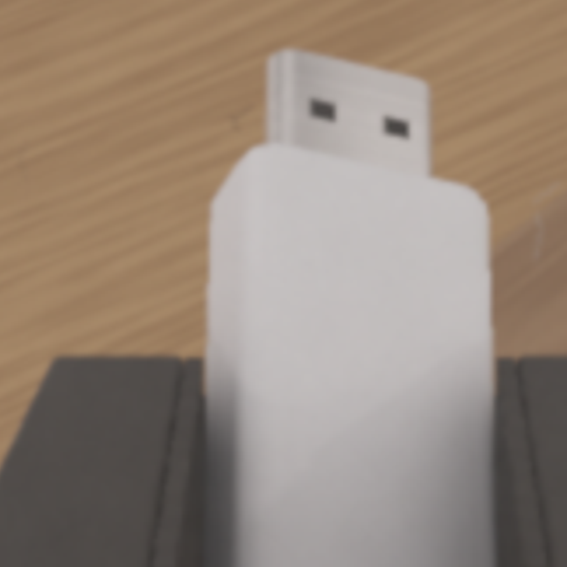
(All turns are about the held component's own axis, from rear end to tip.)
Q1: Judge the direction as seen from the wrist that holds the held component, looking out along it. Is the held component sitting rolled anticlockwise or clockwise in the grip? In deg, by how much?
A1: 22.2° clockwise
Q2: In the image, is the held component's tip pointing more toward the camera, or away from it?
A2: Away
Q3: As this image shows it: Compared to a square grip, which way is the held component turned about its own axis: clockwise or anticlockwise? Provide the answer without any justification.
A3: Clockwise
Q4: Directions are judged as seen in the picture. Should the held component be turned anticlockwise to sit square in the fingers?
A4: Yes
